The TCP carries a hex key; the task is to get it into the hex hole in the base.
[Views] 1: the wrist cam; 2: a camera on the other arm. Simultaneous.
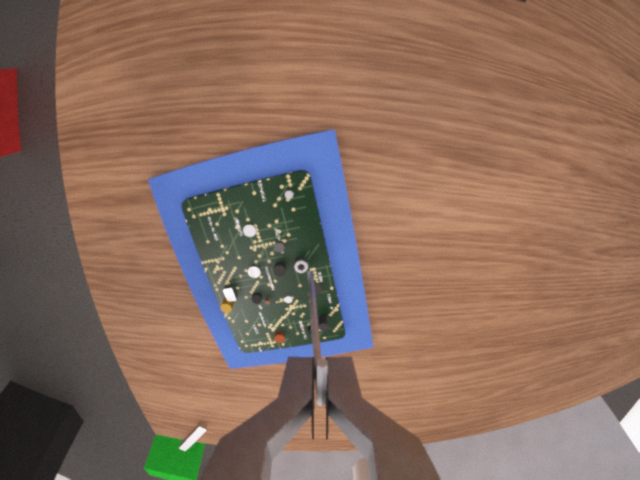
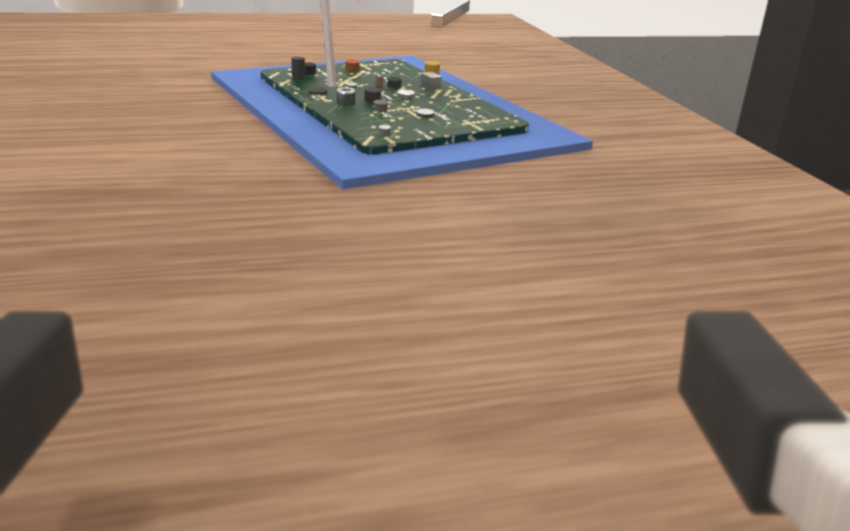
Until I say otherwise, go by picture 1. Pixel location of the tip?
x=310, y=272
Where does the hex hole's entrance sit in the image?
x=301, y=267
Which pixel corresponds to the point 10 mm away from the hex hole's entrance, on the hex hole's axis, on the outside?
x=300, y=276
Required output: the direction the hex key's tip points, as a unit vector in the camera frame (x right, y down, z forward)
[-0.08, -0.56, 0.82]
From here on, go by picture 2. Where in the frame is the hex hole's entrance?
x=345, y=89
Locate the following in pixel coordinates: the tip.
x=332, y=86
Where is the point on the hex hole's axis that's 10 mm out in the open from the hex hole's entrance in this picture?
x=346, y=64
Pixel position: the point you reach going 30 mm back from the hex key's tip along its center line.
x=325, y=6
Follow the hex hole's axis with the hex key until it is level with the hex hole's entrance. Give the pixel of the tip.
x=332, y=88
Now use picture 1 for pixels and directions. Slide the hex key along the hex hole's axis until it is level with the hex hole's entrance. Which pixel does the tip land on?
x=310, y=272
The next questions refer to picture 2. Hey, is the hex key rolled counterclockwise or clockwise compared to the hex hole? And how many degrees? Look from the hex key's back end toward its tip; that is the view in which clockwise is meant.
Can't tell exactly from this view: somewhere between 26° clockwise and 13° counterclockwise. I'd look again from closer, or from another side.
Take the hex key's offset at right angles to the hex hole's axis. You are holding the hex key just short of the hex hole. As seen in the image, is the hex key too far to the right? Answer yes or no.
No
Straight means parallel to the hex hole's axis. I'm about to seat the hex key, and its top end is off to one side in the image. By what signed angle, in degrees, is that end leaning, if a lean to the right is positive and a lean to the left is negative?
-5°
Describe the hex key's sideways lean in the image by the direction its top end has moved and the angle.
Left, 5°
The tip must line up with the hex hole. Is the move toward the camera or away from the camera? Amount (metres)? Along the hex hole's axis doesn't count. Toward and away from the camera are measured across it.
toward, 0.0020 m
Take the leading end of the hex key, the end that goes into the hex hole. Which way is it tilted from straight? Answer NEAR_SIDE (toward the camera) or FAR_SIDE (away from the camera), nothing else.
NEAR_SIDE
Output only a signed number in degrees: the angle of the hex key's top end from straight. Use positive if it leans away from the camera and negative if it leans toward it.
10
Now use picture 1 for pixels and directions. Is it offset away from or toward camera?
Away
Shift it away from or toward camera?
Toward
